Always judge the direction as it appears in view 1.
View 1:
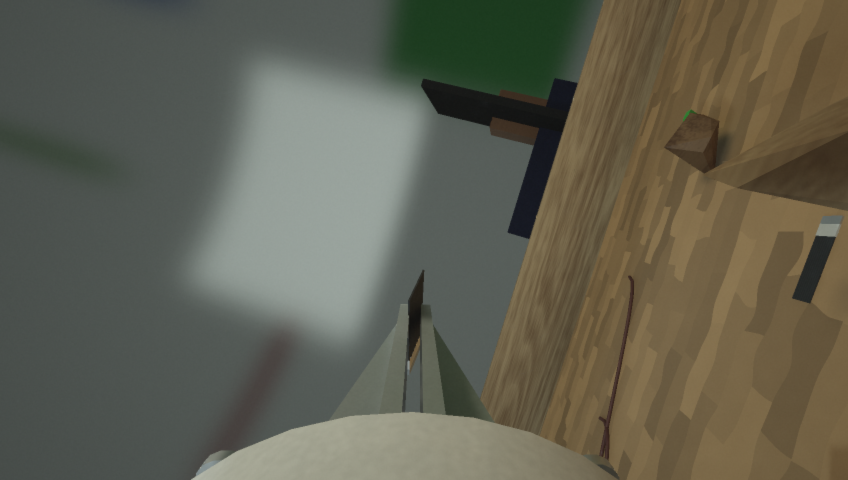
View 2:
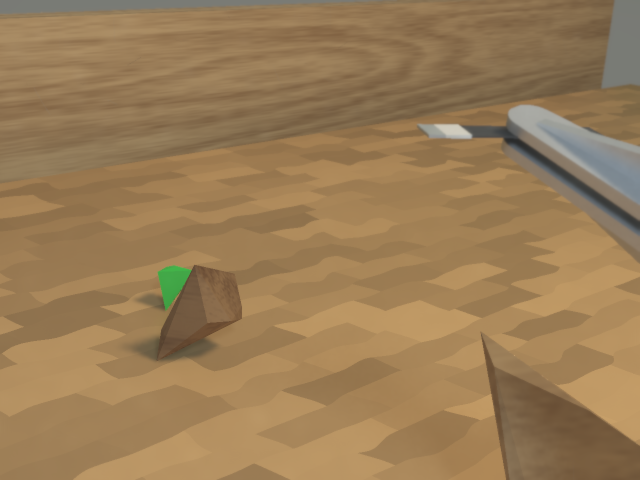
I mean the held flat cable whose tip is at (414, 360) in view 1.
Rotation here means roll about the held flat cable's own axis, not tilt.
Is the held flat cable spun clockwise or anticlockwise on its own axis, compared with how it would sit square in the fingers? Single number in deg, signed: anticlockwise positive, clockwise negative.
-19
